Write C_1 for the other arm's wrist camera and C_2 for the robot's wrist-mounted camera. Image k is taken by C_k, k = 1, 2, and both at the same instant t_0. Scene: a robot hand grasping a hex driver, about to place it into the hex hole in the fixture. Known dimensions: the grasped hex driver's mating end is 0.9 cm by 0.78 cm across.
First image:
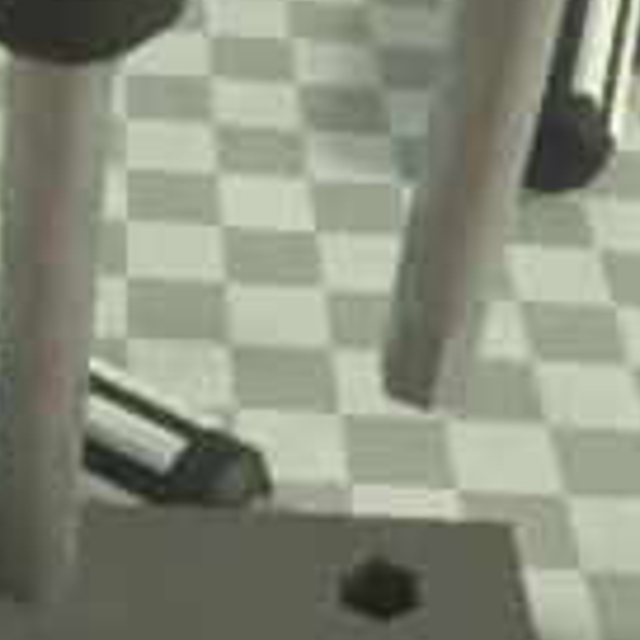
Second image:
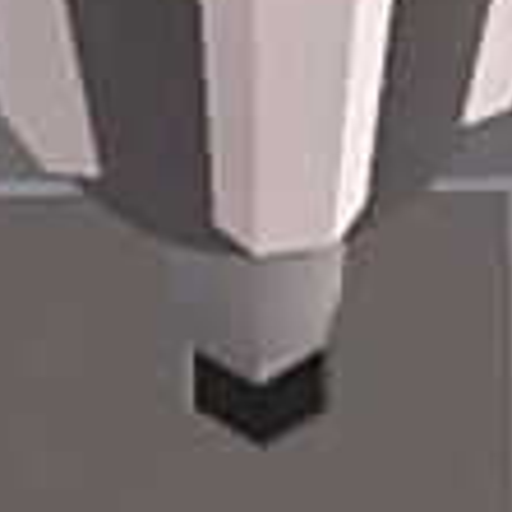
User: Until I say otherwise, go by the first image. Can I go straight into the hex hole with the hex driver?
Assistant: Yes. It's lined up and straight, so slide it straight in.
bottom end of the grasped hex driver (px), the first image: [421, 387]
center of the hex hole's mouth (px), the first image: [377, 587]
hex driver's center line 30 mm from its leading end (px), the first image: [483, 112]
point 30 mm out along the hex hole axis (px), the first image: [428, 357]
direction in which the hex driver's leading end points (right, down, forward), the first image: [-0.09, 0.74, 0.67]
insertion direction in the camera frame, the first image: [-0.09, 0.74, 0.67]
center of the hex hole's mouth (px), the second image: [258, 369]
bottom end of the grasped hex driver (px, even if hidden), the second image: [257, 305]
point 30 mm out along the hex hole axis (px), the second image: [256, 295]
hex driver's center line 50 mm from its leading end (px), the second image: [255, 134]
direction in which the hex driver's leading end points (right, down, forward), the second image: [0.01, 0.17, 0.99]
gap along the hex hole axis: 0.0264 m
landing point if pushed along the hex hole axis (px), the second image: [258, 369]
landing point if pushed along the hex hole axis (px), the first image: [377, 587]
